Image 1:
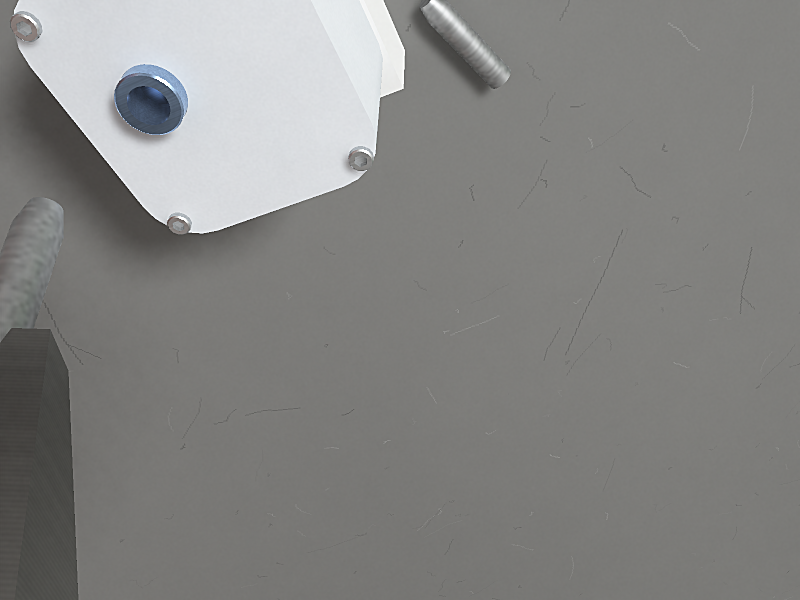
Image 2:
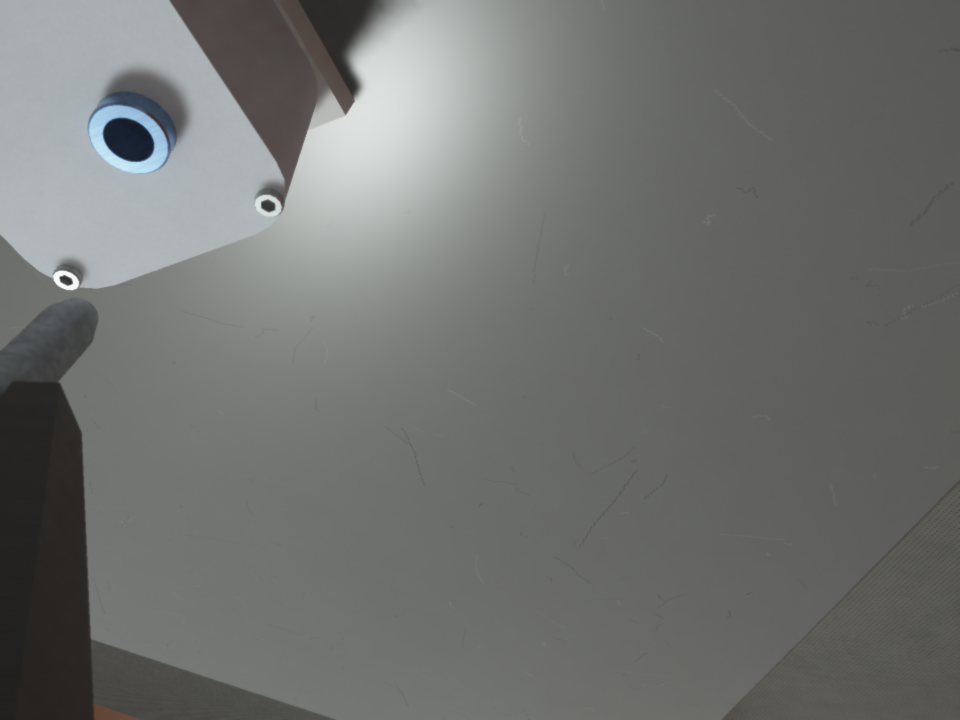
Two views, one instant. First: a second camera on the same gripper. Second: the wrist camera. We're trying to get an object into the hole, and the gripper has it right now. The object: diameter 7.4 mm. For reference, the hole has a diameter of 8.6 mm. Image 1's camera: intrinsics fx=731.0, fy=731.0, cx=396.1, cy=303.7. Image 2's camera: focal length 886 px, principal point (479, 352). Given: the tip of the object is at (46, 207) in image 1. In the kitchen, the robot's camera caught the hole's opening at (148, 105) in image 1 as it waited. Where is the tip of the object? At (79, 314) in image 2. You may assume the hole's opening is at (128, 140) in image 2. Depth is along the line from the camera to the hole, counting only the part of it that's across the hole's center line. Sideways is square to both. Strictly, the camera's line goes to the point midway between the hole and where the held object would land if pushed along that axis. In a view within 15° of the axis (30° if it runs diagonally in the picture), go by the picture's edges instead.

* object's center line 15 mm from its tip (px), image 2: (31, 364)
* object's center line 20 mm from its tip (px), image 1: (6, 318)
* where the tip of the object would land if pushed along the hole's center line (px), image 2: (160, 161)
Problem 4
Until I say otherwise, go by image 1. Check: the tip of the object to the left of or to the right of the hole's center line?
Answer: left
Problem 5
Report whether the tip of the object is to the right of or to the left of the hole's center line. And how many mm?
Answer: left, 6.0 mm
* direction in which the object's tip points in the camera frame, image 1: [0.04, -0.87, 0.50]
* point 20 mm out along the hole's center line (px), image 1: (118, 160)
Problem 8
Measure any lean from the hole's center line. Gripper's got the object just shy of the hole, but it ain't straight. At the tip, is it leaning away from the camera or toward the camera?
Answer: Toward
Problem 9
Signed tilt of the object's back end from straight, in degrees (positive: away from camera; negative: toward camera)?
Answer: +14°
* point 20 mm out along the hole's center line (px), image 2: (88, 207)
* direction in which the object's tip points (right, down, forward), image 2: [0.00, -0.46, 0.89]
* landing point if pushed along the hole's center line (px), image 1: (121, 86)
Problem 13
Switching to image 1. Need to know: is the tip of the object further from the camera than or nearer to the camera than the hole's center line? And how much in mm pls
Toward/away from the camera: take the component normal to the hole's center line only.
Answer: nearer, 0.5 mm
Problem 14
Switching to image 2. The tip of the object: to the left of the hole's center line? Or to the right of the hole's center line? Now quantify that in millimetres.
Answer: right, 6.0 mm
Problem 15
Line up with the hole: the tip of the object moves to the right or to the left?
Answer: left
